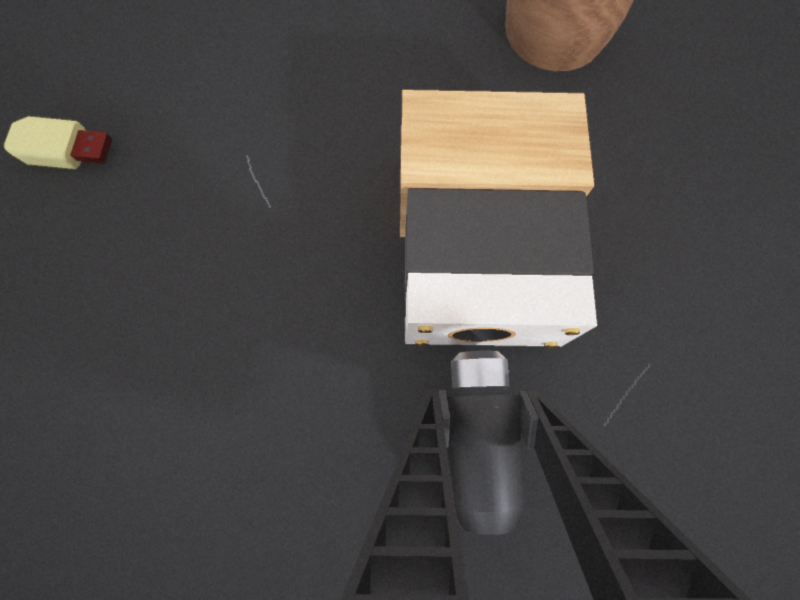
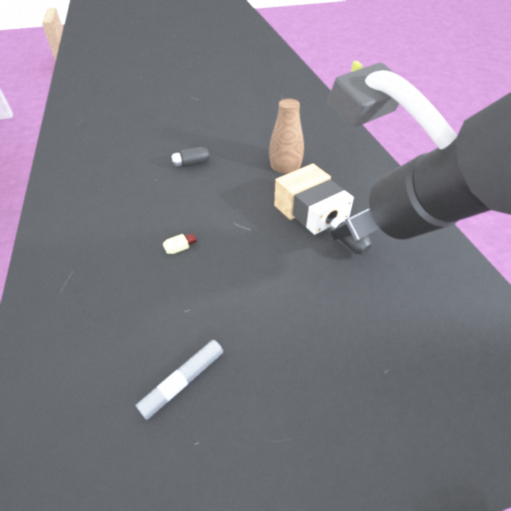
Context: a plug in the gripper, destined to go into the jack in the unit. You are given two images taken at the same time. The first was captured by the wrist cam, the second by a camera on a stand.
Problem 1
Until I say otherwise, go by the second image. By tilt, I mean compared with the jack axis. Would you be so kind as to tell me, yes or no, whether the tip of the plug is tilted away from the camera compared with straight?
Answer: No

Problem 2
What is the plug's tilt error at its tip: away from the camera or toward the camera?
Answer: The tip is off by 4.6° toward the camera.

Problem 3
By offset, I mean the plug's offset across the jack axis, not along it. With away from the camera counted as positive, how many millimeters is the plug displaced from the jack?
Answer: 2 mm

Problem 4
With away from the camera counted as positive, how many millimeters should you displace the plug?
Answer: -2 mm

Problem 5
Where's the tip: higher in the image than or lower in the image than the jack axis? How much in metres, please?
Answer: lower, 0.003 m

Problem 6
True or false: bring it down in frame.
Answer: False
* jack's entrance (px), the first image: (481, 335)
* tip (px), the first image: (478, 352)
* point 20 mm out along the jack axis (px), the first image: (483, 397)
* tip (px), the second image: (333, 221)
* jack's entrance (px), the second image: (331, 216)
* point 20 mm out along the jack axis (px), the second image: (343, 226)
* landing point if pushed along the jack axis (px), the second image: (331, 218)
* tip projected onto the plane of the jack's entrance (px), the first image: (478, 337)
